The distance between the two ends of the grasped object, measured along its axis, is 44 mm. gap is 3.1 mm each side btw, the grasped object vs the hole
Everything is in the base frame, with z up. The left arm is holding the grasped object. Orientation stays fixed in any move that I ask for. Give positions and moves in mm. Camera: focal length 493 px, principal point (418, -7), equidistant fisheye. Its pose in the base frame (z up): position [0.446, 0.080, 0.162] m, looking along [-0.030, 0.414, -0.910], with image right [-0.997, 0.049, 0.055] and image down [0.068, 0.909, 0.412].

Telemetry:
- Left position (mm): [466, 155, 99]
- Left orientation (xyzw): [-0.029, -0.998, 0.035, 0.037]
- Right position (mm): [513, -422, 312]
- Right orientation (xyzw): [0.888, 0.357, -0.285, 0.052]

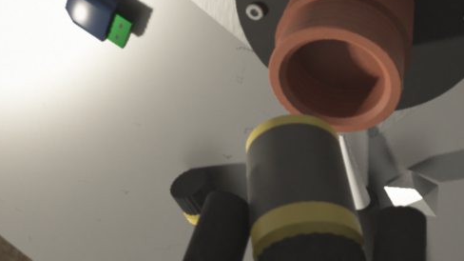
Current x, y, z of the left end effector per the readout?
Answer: [466, 155, 99]
